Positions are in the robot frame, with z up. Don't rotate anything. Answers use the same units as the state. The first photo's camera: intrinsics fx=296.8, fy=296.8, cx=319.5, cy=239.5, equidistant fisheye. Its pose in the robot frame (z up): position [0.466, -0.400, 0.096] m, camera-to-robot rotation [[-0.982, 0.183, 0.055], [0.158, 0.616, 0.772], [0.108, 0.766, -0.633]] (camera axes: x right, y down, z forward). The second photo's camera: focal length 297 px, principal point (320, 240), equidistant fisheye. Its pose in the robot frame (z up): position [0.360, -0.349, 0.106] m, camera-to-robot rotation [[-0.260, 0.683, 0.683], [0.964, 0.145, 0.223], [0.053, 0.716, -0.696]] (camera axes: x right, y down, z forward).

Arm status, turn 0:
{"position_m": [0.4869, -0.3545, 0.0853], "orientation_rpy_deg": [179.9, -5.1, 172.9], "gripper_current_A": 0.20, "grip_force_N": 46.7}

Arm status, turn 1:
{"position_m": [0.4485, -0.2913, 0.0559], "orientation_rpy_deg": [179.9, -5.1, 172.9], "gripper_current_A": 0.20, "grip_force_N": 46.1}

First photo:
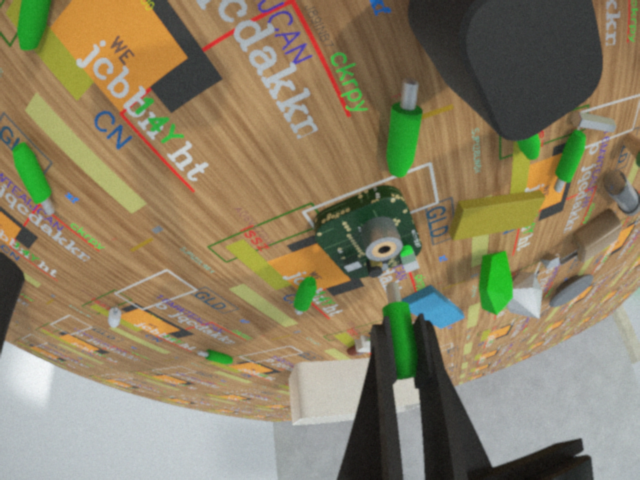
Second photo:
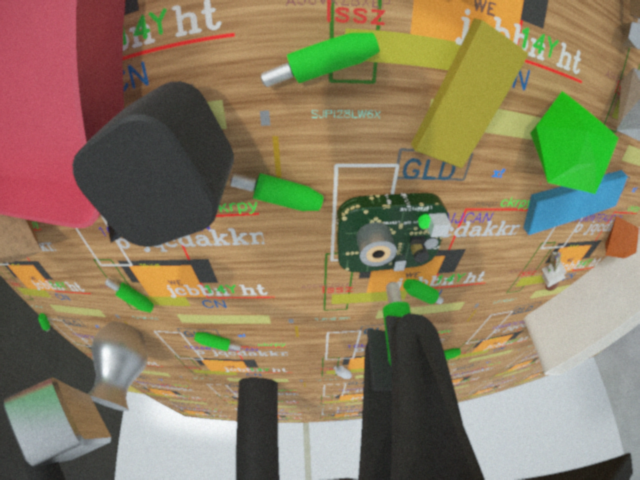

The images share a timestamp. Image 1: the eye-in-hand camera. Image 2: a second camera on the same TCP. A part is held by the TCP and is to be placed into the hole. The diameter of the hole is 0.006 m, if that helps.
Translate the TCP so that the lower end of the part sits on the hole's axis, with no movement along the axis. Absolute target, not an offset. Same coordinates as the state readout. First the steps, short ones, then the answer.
Now at [0.4485, -0.2913, 0.0559]
Move by [-0.0005, -0.0034, 0.0000]
x: 0.4485 - 0.0005 = 0.4480
y: -0.2913 - 0.0034 = -0.2947
z: 0.0559 + 0.0000 = 0.0559
=> [0.4480, -0.2947, 0.0559]

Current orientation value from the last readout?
[179.9, -5.1, 172.9]

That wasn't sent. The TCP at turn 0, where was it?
[0.4869, -0.3545, 0.0853]
